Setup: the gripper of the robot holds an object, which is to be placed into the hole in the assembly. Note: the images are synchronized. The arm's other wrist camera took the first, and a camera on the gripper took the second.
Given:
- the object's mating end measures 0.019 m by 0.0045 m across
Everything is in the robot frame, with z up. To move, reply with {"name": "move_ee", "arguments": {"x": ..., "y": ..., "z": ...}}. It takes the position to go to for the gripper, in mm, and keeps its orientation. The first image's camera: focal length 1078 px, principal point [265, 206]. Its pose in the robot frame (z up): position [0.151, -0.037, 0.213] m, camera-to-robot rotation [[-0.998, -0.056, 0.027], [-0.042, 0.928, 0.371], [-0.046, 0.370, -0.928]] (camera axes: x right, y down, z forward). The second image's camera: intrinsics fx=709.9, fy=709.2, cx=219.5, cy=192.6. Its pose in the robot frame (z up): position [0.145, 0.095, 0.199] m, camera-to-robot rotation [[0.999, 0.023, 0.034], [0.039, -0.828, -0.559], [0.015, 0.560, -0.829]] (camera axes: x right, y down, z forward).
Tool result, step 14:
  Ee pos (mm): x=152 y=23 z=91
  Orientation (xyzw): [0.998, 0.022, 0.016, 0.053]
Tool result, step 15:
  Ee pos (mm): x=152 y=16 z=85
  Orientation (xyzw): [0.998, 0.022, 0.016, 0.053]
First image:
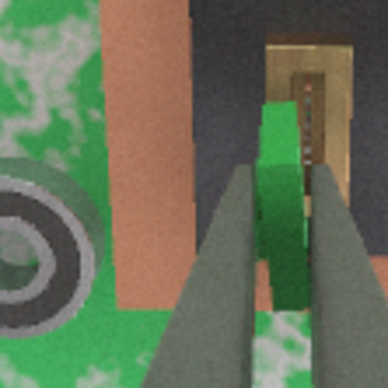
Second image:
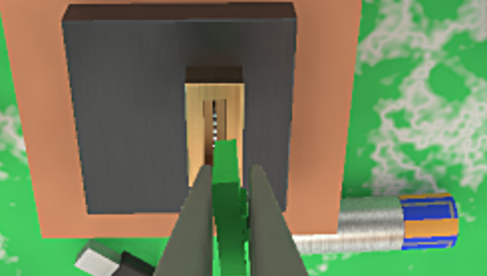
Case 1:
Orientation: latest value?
[0.998, 0.022, 0.016, 0.053]
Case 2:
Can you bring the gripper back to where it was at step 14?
{"name": "move_ee", "arguments": {"x": 152, "y": 23, "z": 91}}
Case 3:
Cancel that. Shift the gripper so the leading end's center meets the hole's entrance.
{"name": "move_ee", "arguments": {"x": 149, "y": 17, "z": 68}}
